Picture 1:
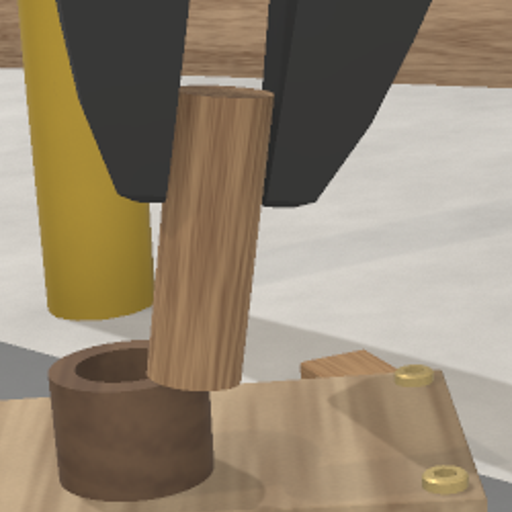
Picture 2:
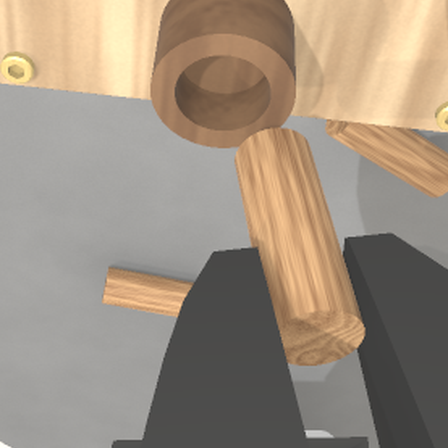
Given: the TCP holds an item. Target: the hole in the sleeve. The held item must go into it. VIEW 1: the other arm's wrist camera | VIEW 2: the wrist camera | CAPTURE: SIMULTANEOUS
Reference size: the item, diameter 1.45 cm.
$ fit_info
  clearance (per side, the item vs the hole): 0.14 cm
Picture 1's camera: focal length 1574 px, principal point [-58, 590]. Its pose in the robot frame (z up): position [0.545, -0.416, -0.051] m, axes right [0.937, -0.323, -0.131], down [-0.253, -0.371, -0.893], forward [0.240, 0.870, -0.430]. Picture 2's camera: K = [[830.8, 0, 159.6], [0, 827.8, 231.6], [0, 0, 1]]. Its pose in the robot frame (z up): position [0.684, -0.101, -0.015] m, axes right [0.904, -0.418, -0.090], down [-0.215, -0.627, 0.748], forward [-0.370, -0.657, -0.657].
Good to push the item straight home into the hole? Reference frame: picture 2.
Not yet. Swing the item's back end 9 deg left, pivoting on its tip. Move the item 9.5 mm left and 13.9 mm closer to the camera. Then slide it straight in.
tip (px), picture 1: [193, 377]
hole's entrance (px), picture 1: [127, 364]
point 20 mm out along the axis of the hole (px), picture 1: [117, 244]
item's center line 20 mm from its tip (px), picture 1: [207, 248]
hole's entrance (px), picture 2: [222, 94]
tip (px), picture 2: [272, 157]
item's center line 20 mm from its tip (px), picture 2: [291, 233]
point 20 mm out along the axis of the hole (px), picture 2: [217, 172]
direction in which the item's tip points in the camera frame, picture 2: [-0.07, -0.72, 0.69]
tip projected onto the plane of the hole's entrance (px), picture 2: [272, 152]
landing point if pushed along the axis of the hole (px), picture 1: [194, 385]

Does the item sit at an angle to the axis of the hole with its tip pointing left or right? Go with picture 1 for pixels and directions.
left

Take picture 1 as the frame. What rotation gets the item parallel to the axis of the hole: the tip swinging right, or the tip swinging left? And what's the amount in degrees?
9 deg right

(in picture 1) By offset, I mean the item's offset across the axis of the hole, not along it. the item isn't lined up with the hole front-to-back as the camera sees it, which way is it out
forward, toward the camera

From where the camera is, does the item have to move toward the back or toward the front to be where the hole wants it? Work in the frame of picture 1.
back
